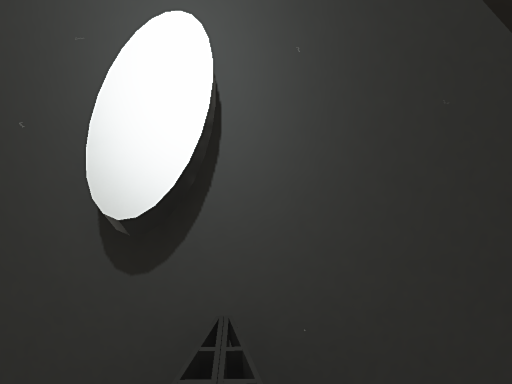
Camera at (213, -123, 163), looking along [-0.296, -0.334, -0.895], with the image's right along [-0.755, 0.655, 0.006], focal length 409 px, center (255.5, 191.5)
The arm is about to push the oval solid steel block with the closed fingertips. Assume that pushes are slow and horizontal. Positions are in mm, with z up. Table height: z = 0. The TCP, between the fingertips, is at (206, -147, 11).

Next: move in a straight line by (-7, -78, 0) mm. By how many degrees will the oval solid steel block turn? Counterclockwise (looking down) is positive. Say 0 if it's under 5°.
-15

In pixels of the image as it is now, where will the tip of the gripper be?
(121, 171)

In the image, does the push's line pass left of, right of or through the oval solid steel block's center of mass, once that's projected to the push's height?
Left of it

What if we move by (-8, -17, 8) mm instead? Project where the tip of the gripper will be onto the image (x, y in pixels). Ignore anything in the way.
(211, 270)
